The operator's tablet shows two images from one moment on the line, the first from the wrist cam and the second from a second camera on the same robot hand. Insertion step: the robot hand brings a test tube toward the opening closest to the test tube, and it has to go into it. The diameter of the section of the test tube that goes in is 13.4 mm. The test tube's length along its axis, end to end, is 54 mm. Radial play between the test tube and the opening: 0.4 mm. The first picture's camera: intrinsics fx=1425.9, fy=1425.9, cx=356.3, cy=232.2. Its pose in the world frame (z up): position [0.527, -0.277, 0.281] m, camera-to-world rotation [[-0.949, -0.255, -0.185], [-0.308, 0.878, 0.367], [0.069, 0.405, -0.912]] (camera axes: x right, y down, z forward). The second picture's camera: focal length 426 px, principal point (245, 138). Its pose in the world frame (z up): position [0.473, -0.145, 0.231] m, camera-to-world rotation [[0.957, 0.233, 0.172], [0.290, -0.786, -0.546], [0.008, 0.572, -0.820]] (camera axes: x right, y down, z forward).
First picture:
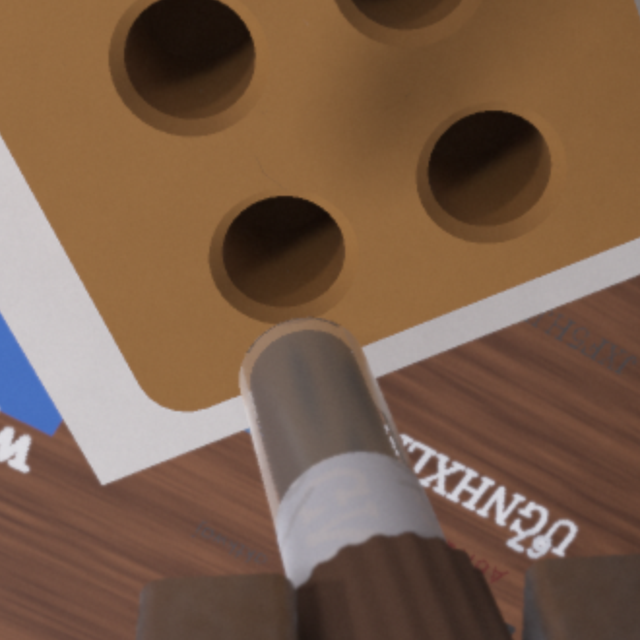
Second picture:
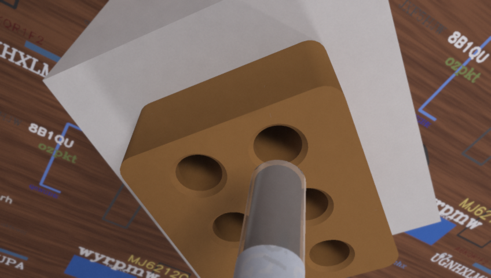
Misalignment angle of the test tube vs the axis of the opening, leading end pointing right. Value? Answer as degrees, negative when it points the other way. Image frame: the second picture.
+8
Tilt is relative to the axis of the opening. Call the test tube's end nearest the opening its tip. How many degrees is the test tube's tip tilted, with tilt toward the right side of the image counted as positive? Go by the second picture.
8°
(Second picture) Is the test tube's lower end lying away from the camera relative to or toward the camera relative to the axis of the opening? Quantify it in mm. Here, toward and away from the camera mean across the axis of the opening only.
Toward, 5 mm
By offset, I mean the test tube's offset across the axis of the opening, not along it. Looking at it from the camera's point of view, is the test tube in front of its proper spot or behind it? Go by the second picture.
front
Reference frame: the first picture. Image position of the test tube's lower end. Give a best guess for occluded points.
(301, 370)
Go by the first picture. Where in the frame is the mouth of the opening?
(284, 258)
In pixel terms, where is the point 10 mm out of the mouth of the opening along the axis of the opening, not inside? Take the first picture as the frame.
(286, 296)
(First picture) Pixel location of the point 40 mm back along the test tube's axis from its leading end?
(385, 614)
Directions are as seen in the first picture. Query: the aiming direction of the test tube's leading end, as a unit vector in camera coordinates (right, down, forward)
[-0.20, -0.40, 0.90]
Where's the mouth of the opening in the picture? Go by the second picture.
(278, 148)
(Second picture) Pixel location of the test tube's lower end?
(278, 179)
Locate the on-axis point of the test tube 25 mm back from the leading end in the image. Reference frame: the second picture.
(270, 261)
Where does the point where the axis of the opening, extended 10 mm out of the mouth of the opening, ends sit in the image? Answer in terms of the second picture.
(280, 171)
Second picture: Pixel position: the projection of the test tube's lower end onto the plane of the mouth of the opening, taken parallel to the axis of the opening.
(273, 136)
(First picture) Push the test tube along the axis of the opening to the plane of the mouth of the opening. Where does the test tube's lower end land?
(296, 291)
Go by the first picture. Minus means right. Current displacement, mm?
-1 mm
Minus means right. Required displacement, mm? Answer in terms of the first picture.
1 mm
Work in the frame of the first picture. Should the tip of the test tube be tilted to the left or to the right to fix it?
The tip should be tilted to the right.
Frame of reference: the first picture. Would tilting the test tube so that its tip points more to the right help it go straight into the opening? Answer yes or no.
yes
